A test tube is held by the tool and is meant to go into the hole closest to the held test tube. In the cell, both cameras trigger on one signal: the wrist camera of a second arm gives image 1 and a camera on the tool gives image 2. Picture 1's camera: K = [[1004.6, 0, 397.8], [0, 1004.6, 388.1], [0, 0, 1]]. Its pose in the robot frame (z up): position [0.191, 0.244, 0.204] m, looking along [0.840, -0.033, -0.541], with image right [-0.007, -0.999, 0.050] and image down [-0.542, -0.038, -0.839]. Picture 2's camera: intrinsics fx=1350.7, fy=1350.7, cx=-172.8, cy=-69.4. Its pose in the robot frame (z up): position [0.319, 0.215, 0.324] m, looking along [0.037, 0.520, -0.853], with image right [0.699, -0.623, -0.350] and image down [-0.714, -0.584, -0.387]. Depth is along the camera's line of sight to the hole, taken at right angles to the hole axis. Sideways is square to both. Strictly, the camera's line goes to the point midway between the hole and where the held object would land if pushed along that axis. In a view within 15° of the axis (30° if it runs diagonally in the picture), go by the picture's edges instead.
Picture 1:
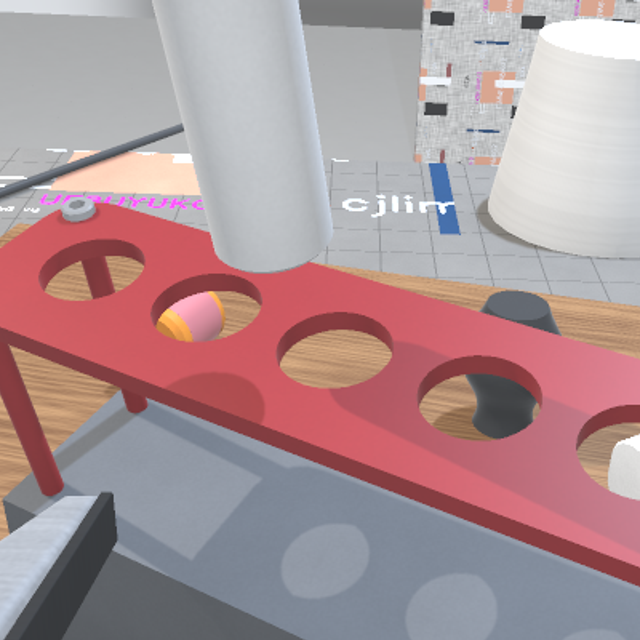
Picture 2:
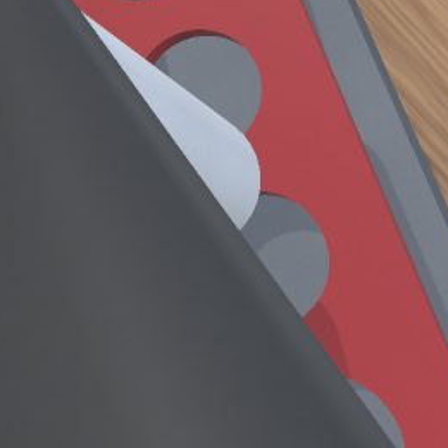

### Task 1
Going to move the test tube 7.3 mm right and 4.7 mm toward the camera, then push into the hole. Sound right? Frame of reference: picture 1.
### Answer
No. Swing the test tube's back end 2° right, pivoting on its tip. Then make that move, and slide it straight in.

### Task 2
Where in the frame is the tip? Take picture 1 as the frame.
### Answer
(274, 241)

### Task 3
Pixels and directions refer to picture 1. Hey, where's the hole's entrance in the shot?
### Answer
(334, 348)

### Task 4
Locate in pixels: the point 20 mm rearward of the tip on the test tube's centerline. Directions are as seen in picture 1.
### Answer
(251, 124)

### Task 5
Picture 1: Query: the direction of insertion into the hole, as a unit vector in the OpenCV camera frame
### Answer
[0.04, 0.74, 0.67]

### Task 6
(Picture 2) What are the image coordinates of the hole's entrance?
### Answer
(258, 259)

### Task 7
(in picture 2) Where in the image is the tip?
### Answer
(193, 181)

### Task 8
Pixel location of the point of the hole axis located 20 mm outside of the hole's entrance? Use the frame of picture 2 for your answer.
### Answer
(218, 240)

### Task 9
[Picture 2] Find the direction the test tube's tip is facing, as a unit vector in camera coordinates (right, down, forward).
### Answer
[0.54, 0.34, 0.77]

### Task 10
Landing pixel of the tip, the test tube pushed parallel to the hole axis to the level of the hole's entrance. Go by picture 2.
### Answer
(232, 203)

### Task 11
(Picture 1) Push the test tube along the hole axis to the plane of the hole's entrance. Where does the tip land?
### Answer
(288, 336)

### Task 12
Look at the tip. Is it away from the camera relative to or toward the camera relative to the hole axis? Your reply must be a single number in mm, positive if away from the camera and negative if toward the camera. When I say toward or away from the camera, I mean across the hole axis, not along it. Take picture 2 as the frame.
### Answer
6.7

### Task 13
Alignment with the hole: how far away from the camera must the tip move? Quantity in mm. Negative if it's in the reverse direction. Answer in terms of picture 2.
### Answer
-6.7
